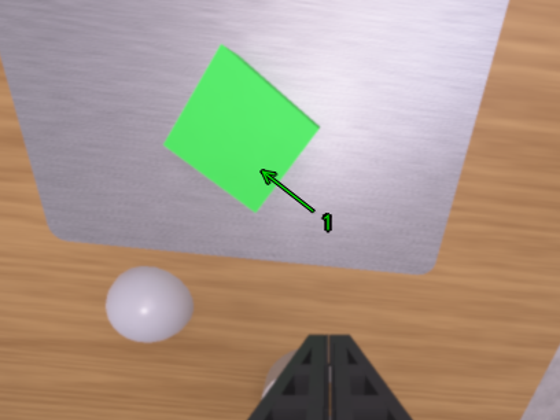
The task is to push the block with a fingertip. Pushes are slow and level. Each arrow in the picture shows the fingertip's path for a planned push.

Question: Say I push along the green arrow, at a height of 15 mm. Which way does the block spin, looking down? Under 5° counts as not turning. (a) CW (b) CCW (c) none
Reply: a
